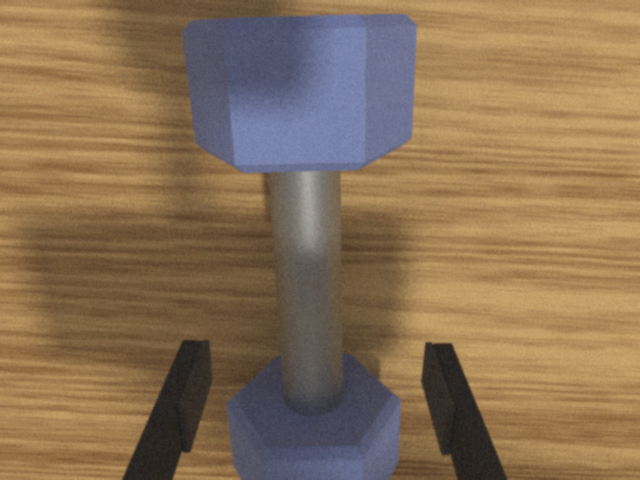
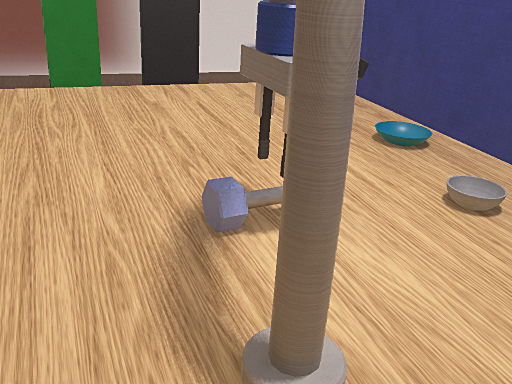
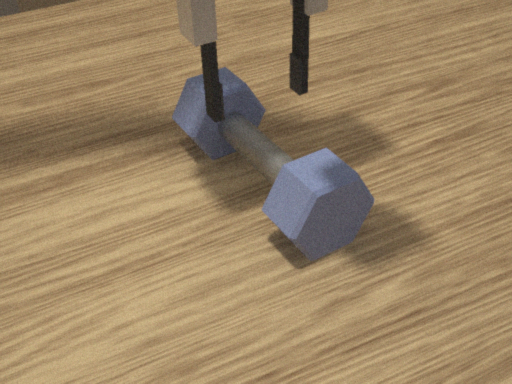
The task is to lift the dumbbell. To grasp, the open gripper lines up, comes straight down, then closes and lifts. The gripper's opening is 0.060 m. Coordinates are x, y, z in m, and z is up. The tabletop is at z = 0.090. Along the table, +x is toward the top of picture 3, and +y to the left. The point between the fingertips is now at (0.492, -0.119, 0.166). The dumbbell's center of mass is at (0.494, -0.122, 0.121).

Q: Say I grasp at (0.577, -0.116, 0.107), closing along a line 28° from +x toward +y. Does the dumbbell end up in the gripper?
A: No
